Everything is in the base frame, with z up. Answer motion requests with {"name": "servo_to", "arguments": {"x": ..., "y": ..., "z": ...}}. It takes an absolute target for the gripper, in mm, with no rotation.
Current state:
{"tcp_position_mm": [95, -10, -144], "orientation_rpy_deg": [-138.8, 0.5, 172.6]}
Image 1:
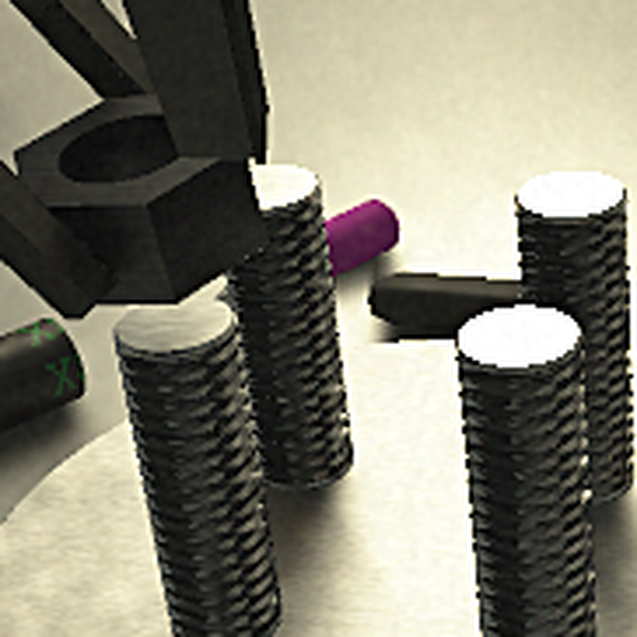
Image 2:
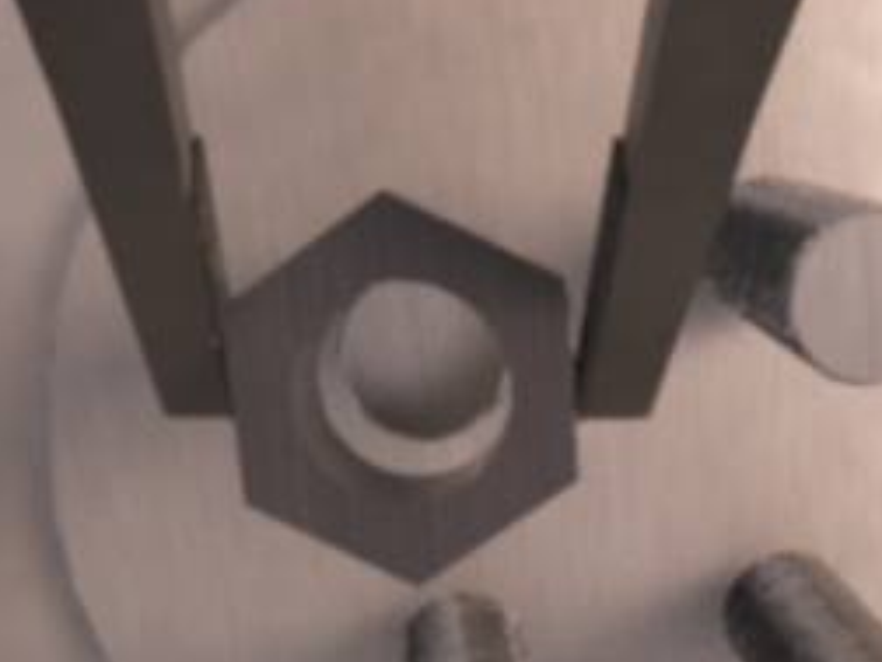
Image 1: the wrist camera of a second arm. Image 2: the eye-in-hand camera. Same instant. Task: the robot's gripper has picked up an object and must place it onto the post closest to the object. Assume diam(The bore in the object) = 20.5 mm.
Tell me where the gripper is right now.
[95, -10, -144]
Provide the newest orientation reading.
[-138.8, 0.5, 172.6]
